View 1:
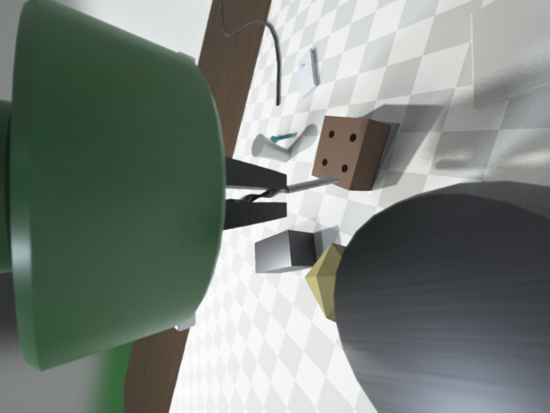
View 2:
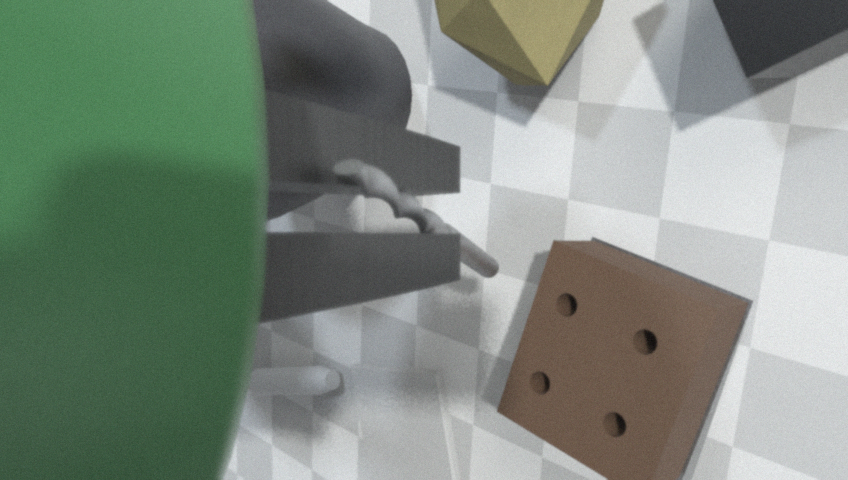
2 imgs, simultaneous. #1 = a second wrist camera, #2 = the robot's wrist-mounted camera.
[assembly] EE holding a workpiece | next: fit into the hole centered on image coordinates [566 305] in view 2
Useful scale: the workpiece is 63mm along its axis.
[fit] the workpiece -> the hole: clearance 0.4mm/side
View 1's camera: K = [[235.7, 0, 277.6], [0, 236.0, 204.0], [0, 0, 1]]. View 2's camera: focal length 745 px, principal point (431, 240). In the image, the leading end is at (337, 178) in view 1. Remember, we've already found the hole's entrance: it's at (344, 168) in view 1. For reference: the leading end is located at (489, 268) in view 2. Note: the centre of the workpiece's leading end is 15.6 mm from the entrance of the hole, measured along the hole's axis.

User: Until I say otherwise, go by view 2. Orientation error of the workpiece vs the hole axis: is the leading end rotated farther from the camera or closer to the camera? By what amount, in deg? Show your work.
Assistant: Leading end at (489, 268)
50 mm back along its center line: (391, 198)
If it were straight, that would be at (297, 276)
The difference has a component of 82.4 px closer to the camera
At about 5.12 px/mm, that's 82.4 / 5.12 = 16.1 mm
Its back end leans asin(16.1 / 50) = 19° that way, so its leading end points farther from the camera
Answer: Farther, 19°
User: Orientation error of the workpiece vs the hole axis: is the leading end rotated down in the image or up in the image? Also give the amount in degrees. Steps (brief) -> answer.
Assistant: Leading end at (489, 268)
50 mm back along its center line: (391, 198)
If it were straight, that would be at (297, 276)
The difference has a component of 65.6 px up in the image
At about 7.1 px/mm, that's 65.6 / 7.1 = 9.2 mm
Its back end leans asin(9.2 / 50) = 11° that way, so its leading end points down in the image
Answer: Down, 11°
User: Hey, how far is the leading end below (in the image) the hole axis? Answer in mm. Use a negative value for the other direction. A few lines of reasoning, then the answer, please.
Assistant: Leading end at (489, 268), hole at (566, 305)
Gap along the axis ≈ 15.6 mm
Pushed straight in, it lands at (530, 266)
Its miss has a component of 41.2 px up in the image
Scale that way ≈ 4.77 px/mm
Offset = 41.2 / 4.77 = 8.6 mm
Answer: -8.6
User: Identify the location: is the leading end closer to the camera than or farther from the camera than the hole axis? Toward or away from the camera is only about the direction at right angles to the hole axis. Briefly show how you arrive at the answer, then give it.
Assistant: View 2: leading end at (489, 268), hole at (566, 305)
View 1: leading end at (337, 178), hole at (344, 168)
Let g be the gap along the axis, d the offset away from view 2's camera, and s the offset downward in view 2
s ≈ -8.6 mm
In view 2 it looks 13.8 mm out along the axis: 0.47 g + 0.88 d + 0.05 s = 13.8
In view 1 it looks 3.1 mm out along the axis: 0.67 g - 0.7 d + 0.23 s = 3.1
Solving: g = 15.7 mm, d = 7.8 mm
Answer: Farther
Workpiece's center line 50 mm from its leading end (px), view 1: (244, 199)
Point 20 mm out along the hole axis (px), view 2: (515, 311)
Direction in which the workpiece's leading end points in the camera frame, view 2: [0.34, 0.22, 0.91]
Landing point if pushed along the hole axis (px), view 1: (356, 180)
